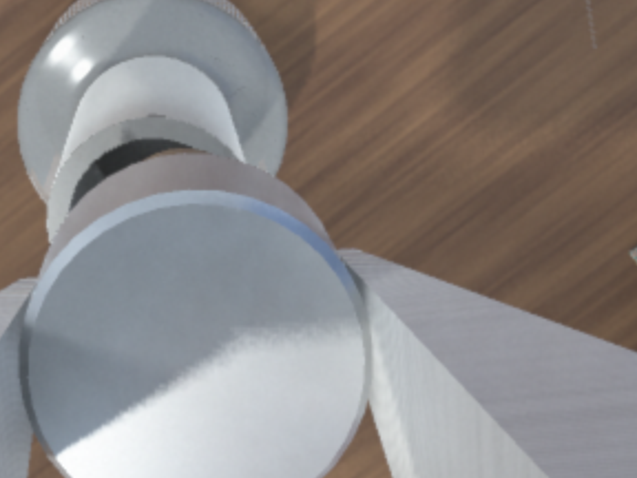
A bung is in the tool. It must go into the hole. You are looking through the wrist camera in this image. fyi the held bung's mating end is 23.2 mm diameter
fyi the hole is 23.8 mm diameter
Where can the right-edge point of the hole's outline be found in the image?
[236, 215]

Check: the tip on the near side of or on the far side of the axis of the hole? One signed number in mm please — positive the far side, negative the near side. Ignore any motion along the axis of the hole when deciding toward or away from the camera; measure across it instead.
-1.3

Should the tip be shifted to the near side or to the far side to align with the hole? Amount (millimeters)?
Far side, 1.3 mm

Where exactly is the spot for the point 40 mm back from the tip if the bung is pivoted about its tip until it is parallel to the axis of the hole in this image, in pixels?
[197, 372]

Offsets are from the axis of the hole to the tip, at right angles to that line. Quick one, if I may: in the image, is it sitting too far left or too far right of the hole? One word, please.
right

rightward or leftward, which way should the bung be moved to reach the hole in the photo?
leftward

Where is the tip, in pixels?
[184, 220]

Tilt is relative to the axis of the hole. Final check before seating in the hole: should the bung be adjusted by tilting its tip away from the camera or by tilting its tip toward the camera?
It should be adjusted by tilting its tip 3° toward the camera.

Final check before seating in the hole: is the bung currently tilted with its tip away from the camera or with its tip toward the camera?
It is tilted with its tip 3° away from the camera.

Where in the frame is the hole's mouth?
[152, 219]

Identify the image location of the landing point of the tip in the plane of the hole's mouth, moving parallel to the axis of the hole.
[183, 209]

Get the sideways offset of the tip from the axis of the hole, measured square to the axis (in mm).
4.5 mm
